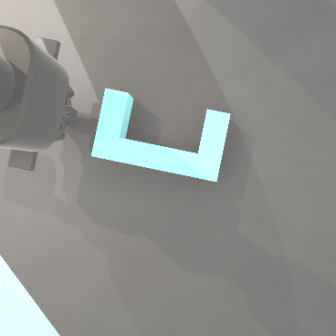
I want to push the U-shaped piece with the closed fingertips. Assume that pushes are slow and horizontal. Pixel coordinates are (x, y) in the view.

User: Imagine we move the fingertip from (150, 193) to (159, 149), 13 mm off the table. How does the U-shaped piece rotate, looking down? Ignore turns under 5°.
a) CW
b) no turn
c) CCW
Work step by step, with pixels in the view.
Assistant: In the view, it goes mostly up.
The center of mass is at (160, 144).
The push's line passes through the center of mass.
Pushing up, through the center of mass, slides it with almost no turn.
Answer: b
